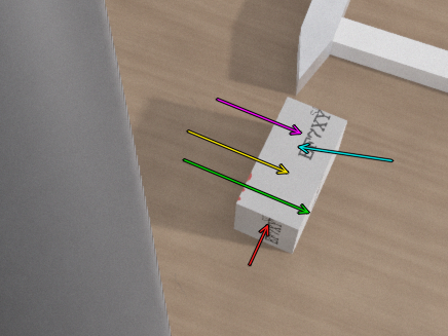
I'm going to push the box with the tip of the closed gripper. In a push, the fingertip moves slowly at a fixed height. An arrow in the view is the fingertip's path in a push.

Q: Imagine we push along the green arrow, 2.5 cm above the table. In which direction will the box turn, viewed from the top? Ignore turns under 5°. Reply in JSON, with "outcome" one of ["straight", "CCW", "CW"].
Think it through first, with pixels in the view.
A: The push goes from [184, 159] to [308, 212].
In the view, it goes mostly right.
The center of mass is at [289, 175]. Projected to the push's height, it's at [290, 171].
The push's line passes below the center of mass.
Pushing right, below the center of mass, turns it counterclockwise.
Answer: {"outcome": "CCW"}
